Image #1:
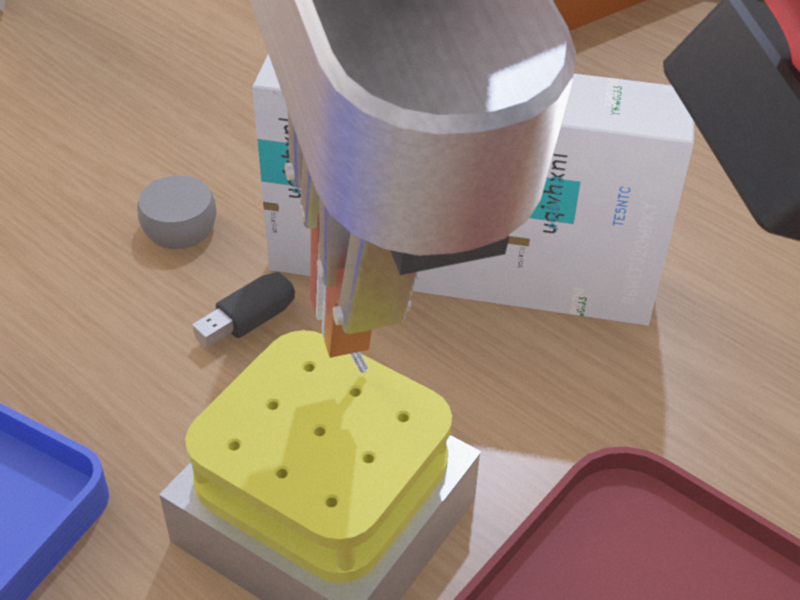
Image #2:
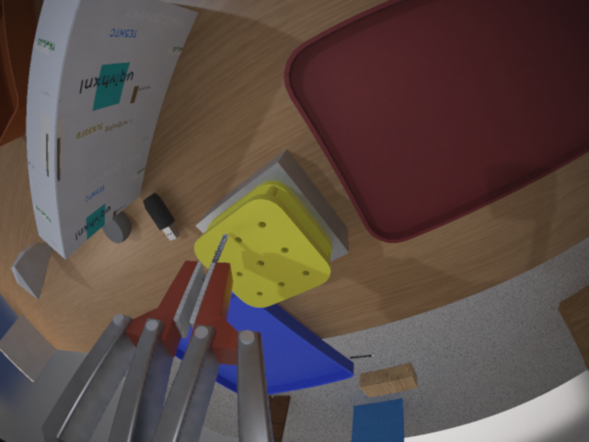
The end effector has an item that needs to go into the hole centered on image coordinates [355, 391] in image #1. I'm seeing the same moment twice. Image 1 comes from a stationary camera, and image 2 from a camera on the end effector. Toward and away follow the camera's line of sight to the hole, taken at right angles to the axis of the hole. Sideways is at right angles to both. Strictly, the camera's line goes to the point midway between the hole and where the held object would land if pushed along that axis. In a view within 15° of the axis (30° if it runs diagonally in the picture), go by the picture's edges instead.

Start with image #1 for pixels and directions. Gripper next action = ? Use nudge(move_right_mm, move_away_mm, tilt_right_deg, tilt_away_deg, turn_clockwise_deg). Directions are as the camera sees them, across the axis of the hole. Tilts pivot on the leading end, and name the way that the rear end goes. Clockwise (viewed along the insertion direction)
nudge(-2.6, -6.3, 18, 3, 0)
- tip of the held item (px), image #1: [363, 369]
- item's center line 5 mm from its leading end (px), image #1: [358, 359]
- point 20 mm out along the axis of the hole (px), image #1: [354, 345]
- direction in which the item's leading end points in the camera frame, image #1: [0.29, 0.62, 0.72]
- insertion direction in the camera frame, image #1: [-0.02, 0.70, 0.72]
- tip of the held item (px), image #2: [226, 235]
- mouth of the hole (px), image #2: [238, 240]
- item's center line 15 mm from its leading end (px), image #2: [215, 260]
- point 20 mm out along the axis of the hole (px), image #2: [224, 265]
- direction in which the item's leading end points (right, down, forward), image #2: [0.20, -0.76, 0.62]
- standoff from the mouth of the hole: 2 mm
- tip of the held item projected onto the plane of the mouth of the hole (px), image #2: [227, 232]
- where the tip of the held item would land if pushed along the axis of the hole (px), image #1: [363, 374]
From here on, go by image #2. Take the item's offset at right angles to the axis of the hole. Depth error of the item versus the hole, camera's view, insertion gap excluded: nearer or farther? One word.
nearer
